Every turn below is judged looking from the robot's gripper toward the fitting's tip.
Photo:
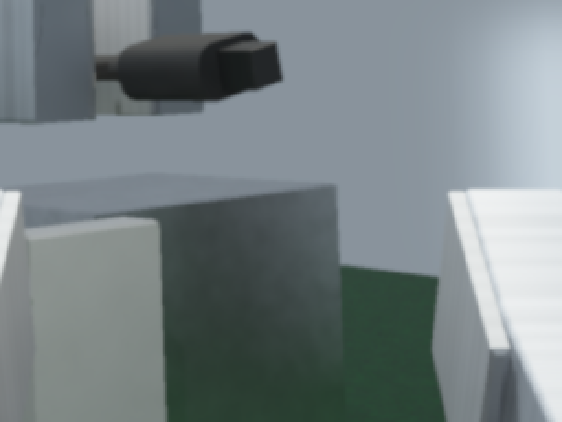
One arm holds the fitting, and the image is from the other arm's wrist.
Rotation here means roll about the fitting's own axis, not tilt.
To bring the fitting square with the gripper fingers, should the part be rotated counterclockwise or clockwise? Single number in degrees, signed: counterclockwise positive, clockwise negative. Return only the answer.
12
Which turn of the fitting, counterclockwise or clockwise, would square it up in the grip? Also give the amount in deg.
Counterclockwise, 12 degrees
